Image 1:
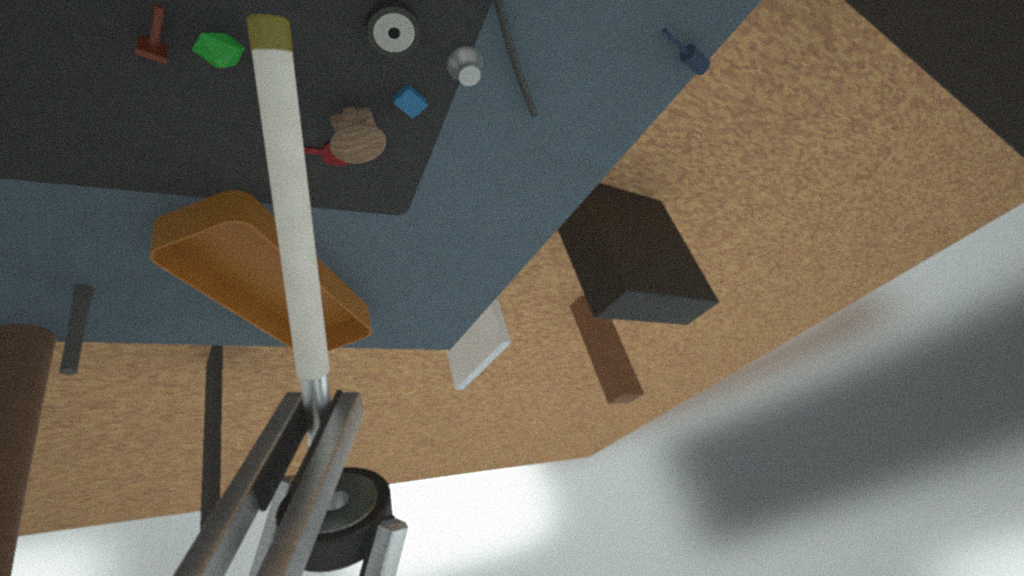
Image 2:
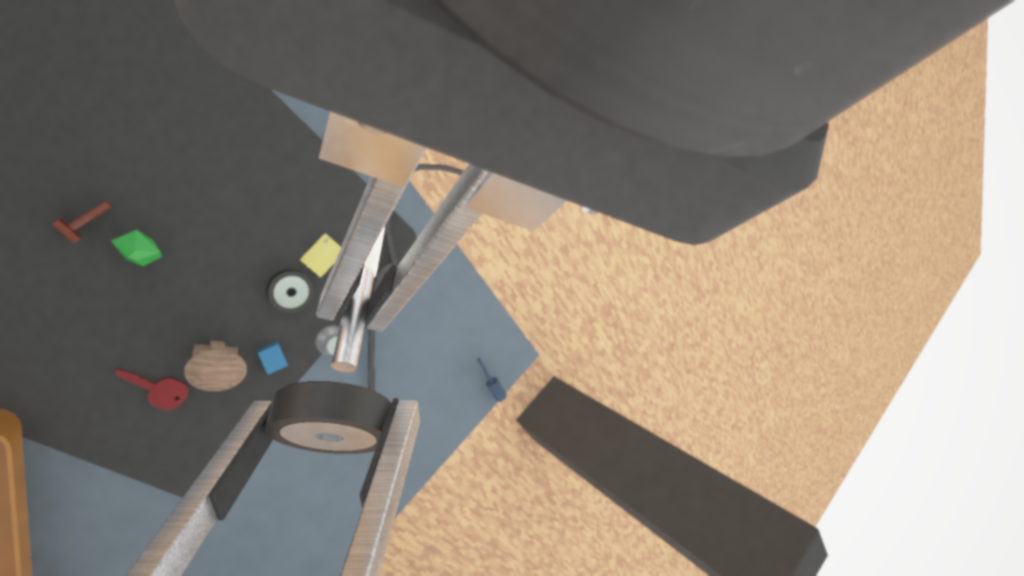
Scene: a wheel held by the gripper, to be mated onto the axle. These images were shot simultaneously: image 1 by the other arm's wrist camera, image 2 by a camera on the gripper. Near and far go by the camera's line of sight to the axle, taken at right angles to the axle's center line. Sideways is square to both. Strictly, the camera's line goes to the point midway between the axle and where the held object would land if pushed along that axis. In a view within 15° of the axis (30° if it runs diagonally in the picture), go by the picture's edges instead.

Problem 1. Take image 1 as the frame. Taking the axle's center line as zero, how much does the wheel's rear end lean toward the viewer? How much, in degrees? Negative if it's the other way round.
0

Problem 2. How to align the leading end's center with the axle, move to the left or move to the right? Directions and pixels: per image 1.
Left

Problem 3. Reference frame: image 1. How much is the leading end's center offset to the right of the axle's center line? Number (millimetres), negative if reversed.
+2

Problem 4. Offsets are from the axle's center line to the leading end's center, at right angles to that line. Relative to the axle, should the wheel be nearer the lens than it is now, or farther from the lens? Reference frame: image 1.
Nearer

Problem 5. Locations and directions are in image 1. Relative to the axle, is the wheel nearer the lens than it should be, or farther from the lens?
Farther
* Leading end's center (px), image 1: [334, 500]
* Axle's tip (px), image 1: [327, 478]
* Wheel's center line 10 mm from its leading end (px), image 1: [338, 524]
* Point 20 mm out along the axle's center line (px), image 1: [333, 529]
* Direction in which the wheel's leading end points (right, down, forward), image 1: [0.00, -0.95, -0.31]
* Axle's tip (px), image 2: [343, 366]
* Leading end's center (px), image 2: [336, 402]
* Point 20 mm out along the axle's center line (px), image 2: [331, 427]
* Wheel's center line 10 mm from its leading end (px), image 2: [330, 433]
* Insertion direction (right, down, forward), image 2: [0.00, -0.83, 0.55]
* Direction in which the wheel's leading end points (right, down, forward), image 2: [0.00, -0.84, 0.55]
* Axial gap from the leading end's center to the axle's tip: 11 mm
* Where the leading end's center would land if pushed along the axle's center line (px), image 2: [342, 370]
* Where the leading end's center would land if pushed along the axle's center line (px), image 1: [331, 472]
